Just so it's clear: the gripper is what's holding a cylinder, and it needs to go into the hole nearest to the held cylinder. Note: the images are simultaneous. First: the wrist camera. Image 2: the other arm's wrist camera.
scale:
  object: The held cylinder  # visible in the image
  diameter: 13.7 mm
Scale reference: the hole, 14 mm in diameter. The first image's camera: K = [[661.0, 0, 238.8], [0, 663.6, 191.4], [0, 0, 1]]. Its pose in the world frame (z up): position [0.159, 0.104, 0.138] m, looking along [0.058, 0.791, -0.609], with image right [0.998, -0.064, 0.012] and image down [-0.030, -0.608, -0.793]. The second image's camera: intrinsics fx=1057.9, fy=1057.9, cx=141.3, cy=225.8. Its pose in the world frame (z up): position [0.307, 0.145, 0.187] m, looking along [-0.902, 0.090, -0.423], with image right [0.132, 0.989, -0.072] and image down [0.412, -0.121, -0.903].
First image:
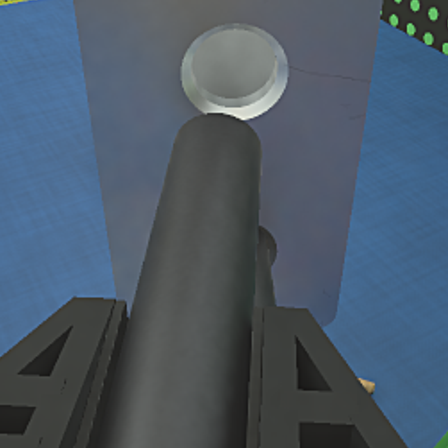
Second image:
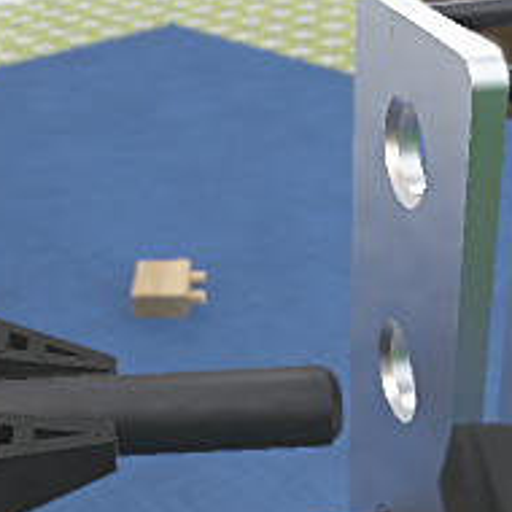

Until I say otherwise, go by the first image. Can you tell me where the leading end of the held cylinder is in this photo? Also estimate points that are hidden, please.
(218, 144)

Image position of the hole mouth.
(234, 74)

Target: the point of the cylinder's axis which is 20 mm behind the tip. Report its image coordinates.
(206, 226)

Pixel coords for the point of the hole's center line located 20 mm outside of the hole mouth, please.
(243, 144)

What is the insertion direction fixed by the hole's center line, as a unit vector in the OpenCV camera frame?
[-0.06, -0.61, 0.79]

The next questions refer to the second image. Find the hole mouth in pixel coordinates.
(396, 370)

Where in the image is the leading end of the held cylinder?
(338, 404)

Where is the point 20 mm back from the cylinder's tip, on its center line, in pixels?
(219, 410)

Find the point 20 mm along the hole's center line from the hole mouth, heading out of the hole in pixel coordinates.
(277, 386)

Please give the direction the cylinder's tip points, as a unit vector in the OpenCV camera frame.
[1.00, -0.05, -0.01]

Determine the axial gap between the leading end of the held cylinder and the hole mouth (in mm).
8.9 mm

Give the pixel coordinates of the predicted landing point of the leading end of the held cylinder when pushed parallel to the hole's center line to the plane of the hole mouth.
(388, 397)

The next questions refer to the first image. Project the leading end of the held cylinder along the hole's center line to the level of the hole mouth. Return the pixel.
(216, 115)

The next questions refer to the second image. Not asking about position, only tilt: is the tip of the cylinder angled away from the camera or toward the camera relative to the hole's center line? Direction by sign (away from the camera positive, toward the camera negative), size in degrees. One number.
-5

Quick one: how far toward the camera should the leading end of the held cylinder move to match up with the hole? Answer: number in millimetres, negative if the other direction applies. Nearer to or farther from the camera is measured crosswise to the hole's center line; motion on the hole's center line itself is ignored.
6.7

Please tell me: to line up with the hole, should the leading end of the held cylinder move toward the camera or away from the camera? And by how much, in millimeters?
toward, 6.7 mm

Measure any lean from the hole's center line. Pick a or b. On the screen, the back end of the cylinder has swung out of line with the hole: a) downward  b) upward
b

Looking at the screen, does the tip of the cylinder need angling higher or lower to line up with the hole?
Higher

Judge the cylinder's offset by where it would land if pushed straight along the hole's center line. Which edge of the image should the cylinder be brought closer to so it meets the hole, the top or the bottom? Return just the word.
top

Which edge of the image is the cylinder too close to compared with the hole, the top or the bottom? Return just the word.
bottom

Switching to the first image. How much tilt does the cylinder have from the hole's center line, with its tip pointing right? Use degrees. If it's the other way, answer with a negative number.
7

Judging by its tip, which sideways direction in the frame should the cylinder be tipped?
Left
